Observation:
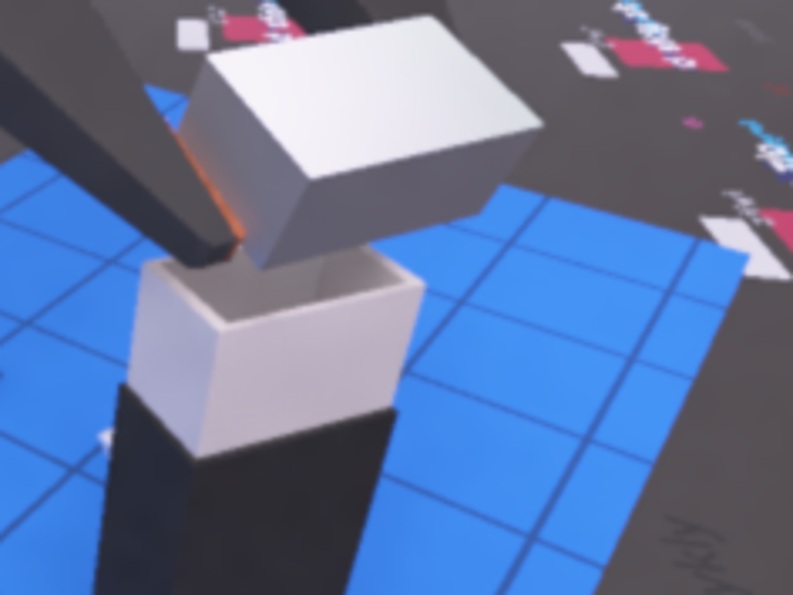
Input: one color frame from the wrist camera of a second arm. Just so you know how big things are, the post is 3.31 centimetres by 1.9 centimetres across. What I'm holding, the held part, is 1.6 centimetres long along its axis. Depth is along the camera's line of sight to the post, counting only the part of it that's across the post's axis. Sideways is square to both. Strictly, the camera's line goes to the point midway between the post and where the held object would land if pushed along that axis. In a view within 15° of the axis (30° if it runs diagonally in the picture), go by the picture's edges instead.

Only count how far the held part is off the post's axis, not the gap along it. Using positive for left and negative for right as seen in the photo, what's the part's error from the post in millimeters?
-2.8 mm

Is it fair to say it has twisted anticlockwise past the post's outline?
Yes

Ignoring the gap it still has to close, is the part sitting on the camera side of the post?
No

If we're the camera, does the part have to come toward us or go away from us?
toward us

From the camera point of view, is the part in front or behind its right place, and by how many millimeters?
Behind, 4.9 mm

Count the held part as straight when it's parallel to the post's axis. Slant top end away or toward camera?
away

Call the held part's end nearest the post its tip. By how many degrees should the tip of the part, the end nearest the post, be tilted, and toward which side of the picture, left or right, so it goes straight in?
13° to the right
